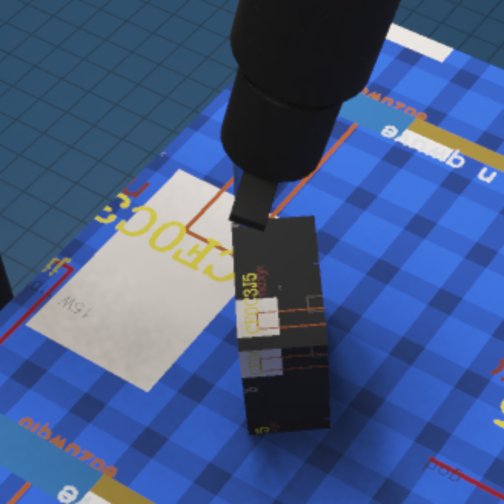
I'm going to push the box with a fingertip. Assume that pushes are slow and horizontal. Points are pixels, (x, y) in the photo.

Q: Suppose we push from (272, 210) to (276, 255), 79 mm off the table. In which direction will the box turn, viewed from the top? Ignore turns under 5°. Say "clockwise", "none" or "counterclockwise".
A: none
